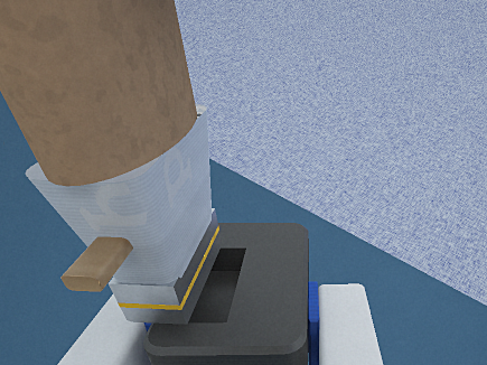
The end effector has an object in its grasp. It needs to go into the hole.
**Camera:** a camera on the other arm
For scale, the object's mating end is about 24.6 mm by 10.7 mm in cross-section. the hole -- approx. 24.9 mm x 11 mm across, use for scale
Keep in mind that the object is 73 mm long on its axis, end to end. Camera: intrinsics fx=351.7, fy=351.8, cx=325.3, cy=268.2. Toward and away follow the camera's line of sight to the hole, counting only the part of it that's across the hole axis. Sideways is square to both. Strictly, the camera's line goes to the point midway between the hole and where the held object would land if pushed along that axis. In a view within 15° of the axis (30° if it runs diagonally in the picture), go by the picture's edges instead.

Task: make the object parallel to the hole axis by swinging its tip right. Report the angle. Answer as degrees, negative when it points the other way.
-1
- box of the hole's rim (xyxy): [167, 248, 246, 323]
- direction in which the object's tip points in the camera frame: [-0.03, 0.76, 0.65]
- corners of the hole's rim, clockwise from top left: [201, 248], [246, 248], [226, 322], [167, 323]
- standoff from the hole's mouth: 1.8 mm
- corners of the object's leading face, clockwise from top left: [177, 245], [220, 247], [187, 324], [132, 322]
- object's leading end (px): [181, 280]
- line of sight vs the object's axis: 51°
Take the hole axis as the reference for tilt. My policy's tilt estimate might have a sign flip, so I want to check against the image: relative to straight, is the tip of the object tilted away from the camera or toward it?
The tip is tilted away from the camera.
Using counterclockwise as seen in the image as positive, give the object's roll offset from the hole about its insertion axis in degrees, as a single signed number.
-4
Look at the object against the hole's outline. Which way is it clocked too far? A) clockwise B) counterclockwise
A
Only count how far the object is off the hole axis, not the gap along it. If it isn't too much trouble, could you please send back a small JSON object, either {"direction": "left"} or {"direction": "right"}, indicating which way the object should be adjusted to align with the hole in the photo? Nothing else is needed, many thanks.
{"direction": "right"}
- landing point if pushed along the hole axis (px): [183, 286]
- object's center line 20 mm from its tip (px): [153, 193]
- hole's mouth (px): [212, 280]
